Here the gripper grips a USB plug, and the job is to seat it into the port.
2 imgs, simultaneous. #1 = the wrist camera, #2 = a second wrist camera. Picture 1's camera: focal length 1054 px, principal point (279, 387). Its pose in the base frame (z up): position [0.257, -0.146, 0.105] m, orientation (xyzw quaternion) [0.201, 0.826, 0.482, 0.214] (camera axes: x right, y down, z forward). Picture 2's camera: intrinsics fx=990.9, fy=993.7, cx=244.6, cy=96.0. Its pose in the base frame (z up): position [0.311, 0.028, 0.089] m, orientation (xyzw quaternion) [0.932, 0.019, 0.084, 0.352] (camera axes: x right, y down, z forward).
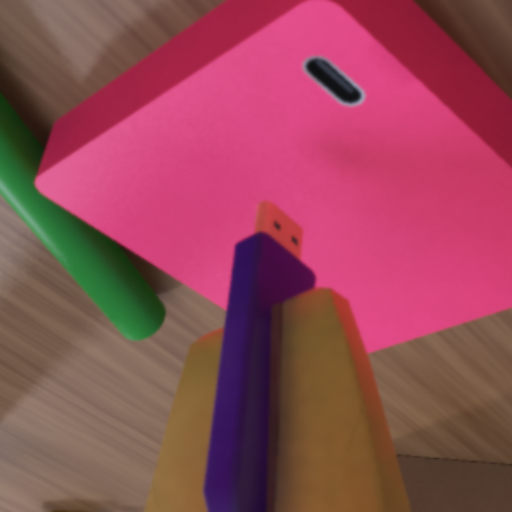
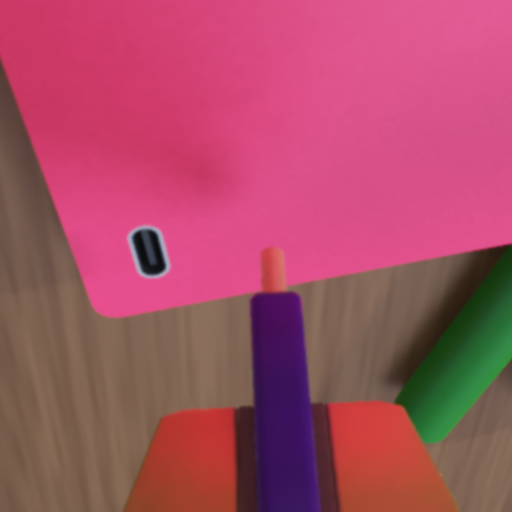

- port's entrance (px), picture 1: (334, 81)
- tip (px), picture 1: (280, 217)
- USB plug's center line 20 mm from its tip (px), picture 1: (268, 341)
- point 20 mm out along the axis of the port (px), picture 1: (310, 209)
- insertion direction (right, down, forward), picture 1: [0.16, -0.88, 0.44]
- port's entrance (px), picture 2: (149, 252)
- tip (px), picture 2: (272, 269)
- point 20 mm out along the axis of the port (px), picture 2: (162, 399)
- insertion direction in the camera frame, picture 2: [-0.14, -0.66, 0.74]
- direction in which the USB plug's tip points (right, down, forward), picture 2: [-0.03, -0.67, 0.74]
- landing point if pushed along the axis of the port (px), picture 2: (256, 193)
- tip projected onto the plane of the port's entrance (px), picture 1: (293, 151)
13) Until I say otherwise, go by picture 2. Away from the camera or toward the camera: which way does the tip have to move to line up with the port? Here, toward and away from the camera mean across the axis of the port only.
away
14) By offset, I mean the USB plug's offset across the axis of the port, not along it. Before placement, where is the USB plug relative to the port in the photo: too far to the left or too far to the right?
It's too far to the right.
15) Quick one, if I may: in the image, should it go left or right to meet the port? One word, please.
left
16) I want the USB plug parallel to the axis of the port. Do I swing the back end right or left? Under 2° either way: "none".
right
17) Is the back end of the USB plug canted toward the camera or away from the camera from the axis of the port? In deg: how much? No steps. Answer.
0°
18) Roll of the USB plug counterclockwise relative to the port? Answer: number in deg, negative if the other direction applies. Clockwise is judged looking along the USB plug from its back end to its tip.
-5
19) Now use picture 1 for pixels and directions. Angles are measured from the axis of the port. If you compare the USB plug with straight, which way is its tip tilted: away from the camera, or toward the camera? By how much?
Away from the camera, 5 degrees
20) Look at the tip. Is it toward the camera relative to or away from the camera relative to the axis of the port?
away
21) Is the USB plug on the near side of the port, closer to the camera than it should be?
No
